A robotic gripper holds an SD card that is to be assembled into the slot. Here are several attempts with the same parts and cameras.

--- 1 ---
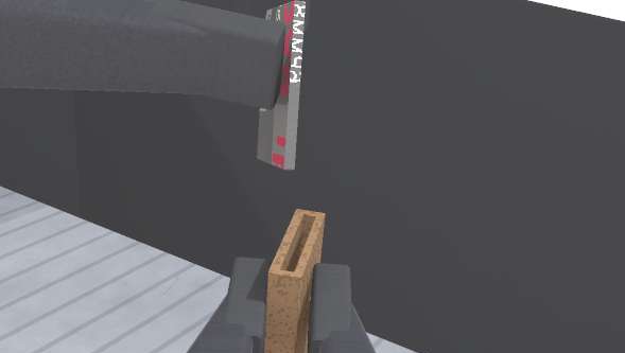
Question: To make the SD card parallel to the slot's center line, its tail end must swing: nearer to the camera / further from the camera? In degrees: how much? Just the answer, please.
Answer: Nearer, 19.0 degrees
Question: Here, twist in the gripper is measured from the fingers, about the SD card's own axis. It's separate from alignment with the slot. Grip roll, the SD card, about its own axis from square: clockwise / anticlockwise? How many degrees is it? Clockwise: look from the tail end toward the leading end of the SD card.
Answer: Anticlockwise, 27.7 degrees
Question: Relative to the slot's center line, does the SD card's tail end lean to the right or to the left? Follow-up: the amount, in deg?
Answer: Left, 0.6 degrees
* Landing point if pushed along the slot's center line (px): (271, 213)
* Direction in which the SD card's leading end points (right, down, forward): [-0.09, 0.98, 0.18]

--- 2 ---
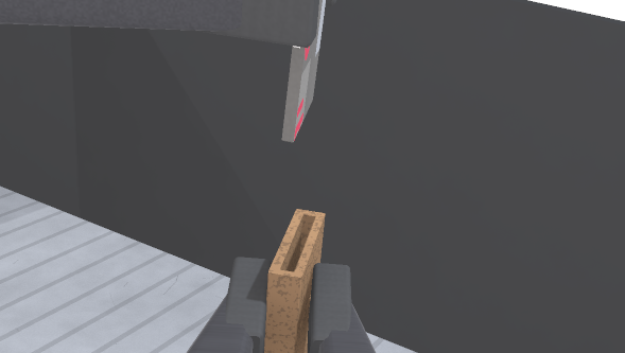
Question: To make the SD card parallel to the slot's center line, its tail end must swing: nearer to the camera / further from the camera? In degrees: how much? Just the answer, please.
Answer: Further, 0.5 degrees
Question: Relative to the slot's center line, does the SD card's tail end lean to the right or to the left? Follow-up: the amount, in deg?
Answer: Right, 2.3 degrees
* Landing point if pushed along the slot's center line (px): (288, 239)
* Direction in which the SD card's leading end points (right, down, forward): [-0.18, 0.86, 0.49]

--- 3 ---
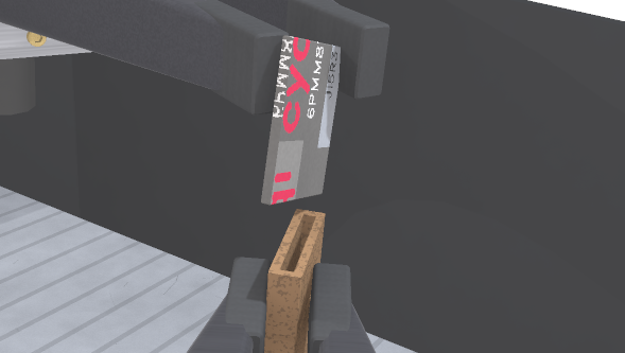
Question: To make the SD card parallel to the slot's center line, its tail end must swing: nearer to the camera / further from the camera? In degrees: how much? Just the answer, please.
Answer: Nearer, 15.6 degrees
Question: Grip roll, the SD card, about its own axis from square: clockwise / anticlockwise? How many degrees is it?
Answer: Anticlockwise, 26.4 degrees
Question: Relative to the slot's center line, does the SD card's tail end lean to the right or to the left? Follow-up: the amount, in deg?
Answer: Right, 3.4 degrees
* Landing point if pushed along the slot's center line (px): (291, 225)
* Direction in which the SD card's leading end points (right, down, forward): [-0.17, 0.96, 0.23]

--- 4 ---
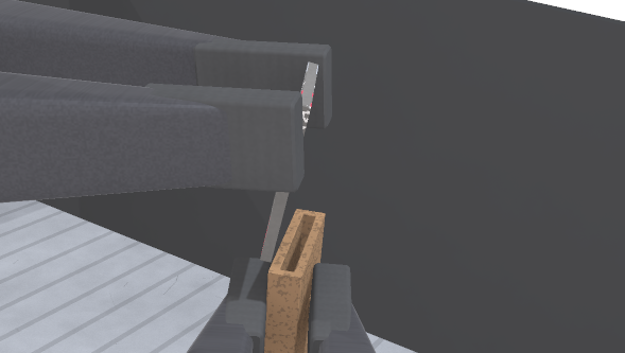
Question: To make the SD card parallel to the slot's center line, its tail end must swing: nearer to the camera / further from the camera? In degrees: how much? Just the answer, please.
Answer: Further, 1.6 degrees
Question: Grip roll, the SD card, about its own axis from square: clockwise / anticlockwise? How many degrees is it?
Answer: Anticlockwise, 6.7 degrees
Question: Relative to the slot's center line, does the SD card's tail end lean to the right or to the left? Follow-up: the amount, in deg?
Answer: Right, 8.9 degrees
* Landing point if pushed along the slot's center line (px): (271, 242)
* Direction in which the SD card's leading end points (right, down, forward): [-0.29, 0.83, 0.48]

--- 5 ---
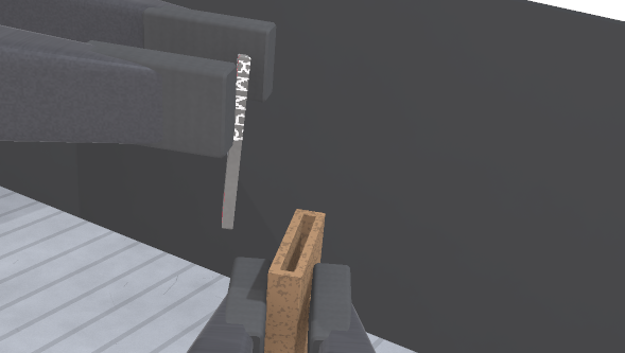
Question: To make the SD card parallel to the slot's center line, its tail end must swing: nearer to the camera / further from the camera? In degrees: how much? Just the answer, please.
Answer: Nearer, 15.3 degrees
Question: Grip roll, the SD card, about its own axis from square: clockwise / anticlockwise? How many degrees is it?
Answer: Anticlockwise, 14.1 degrees
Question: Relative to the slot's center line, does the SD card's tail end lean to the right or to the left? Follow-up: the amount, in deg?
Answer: Right, 3.0 degrees
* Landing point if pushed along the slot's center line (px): (226, 229)
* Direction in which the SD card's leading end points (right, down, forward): [-0.15, 0.96, 0.23]

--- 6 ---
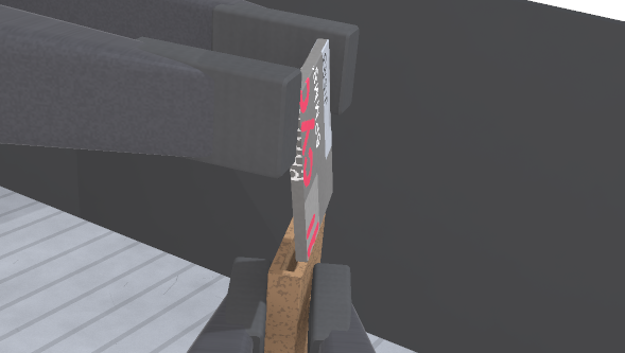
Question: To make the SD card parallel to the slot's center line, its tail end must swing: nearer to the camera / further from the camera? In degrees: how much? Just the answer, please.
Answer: Further, 6.8 degrees
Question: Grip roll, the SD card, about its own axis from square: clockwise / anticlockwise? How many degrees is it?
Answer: Anticlockwise, 6.3 degrees
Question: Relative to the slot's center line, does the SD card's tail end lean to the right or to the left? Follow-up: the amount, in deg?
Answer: Left, 6.6 degrees
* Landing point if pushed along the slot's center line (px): (311, 266)
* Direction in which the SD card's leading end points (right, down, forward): [-0.03, 0.80, 0.59]

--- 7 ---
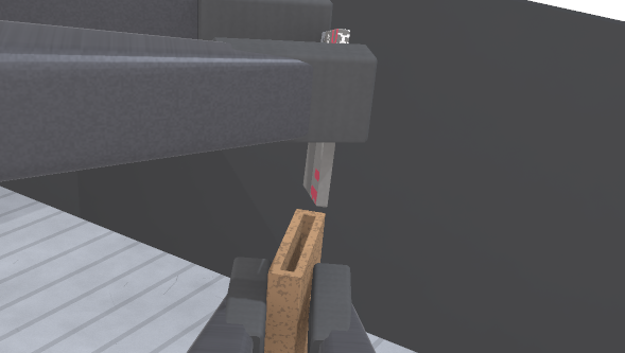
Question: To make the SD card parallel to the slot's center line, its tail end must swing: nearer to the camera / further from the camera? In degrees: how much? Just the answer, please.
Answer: Nearer, 16.6 degrees
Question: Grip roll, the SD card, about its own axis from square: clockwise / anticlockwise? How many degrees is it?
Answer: Clockwise, 7.8 degrees
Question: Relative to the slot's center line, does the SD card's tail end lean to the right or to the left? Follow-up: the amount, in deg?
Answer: Right, 1.9 degrees
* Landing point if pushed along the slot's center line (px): (309, 242)
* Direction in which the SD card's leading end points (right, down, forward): [-0.15, 0.97, 0.21]

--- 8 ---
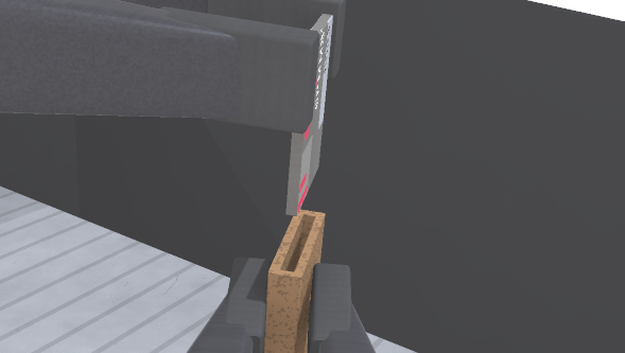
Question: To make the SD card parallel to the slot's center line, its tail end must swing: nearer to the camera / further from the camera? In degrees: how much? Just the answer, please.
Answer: 0.0 degrees
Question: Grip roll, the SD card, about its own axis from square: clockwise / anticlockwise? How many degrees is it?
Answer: 0.0 degrees
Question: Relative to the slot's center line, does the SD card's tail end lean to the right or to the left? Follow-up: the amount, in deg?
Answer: 0.0 degrees
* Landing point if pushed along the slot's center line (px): (298, 240)
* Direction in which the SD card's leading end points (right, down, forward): [-0.14, 0.86, 0.48]
